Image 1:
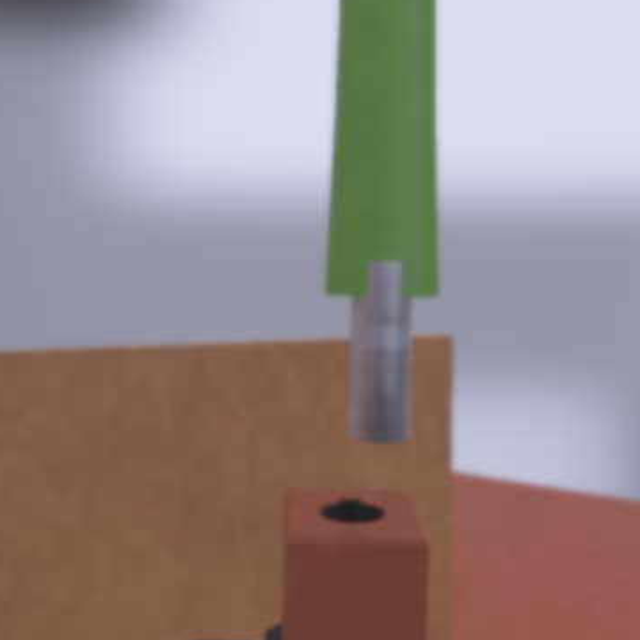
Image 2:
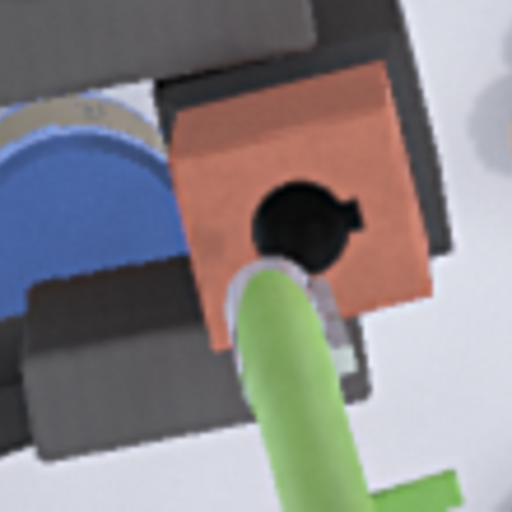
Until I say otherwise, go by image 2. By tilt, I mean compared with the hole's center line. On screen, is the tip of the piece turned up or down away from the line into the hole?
down

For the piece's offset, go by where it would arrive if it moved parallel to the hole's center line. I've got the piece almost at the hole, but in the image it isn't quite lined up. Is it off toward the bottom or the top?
bottom

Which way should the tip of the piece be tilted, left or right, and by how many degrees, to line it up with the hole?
Right, 5 degrees

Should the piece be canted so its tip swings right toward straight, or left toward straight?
Right

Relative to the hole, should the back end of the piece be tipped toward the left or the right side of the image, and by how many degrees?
Toward the left side, 5 degrees

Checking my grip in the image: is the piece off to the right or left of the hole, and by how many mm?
Left, 2 mm

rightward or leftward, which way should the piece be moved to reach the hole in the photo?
rightward

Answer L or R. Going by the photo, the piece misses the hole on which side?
L
